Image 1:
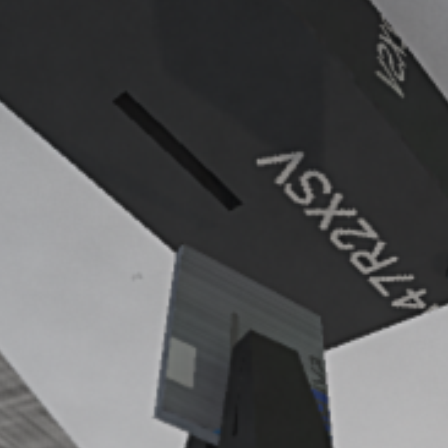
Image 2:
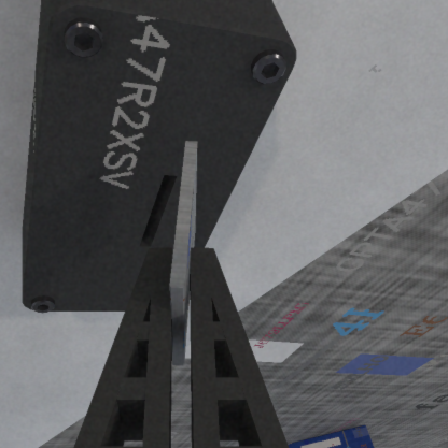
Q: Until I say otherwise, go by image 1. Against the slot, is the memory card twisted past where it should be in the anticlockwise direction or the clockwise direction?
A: anticlockwise
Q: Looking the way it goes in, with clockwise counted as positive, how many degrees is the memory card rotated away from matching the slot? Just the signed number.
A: -16.0
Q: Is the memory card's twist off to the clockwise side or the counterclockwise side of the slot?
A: counterclockwise
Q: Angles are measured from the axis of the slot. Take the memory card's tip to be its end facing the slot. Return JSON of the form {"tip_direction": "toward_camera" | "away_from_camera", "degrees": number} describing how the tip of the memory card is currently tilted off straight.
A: {"tip_direction": "away_from_camera", "degrees": 12.3}
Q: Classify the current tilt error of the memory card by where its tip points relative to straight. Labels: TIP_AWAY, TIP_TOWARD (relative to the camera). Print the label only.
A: TIP_AWAY
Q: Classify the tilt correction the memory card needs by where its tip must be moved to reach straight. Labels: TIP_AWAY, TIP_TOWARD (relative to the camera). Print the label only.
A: TIP_TOWARD
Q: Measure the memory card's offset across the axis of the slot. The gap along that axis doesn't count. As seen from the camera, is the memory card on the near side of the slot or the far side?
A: far
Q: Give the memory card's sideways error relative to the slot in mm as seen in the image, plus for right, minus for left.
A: +15.5 mm
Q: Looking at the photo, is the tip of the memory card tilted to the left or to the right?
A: To the left.
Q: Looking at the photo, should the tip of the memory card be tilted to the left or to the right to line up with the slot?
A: To the right.
